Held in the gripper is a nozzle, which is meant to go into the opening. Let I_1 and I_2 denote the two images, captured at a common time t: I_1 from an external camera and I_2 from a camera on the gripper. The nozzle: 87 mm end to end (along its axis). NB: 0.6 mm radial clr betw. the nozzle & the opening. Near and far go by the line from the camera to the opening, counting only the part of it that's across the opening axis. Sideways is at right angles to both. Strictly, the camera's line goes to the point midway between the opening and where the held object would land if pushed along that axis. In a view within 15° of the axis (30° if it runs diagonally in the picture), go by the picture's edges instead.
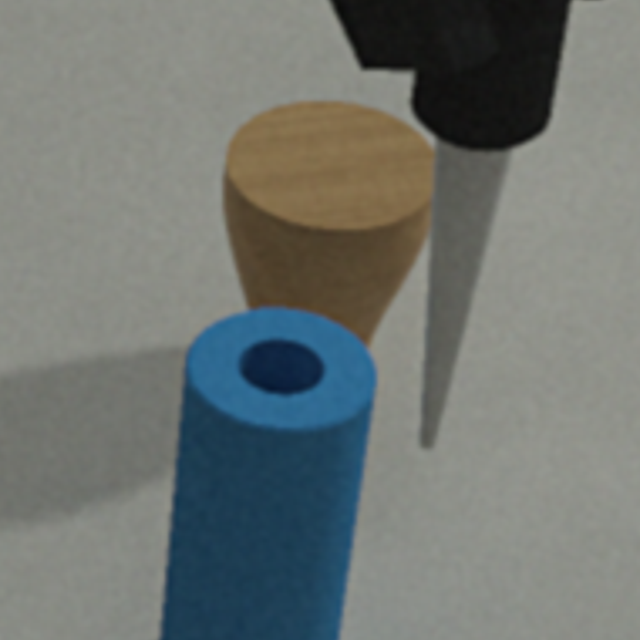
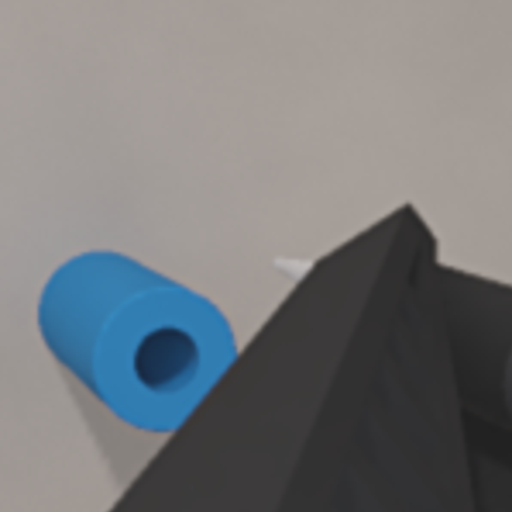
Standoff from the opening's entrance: 2.5 mm
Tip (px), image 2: (279, 263)
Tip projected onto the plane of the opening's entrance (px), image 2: (273, 261)
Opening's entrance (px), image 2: (166, 360)
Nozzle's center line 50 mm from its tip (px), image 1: (493, 24)
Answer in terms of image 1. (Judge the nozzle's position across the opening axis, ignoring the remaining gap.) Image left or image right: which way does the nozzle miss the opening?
Image right
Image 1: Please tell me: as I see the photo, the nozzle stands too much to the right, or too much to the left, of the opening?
Too much to the right
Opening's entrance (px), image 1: (281, 366)
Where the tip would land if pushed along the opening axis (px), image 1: (424, 463)
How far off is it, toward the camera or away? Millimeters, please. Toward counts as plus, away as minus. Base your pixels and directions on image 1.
+12.2 mm
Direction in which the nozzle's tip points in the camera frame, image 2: [-0.37, -0.09, 0.92]
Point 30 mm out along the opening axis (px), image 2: (226, 402)
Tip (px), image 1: (427, 445)
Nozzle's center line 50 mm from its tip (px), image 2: (416, 318)
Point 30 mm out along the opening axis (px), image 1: (309, 128)
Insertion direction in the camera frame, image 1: [-0.02, 0.69, 0.72]
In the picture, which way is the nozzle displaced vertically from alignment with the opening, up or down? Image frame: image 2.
Up
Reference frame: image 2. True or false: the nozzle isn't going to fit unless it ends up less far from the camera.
True
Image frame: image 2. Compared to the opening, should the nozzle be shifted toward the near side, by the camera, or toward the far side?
Toward the near side, 6.9 mm.
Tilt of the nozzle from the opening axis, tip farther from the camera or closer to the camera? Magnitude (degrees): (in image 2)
0°
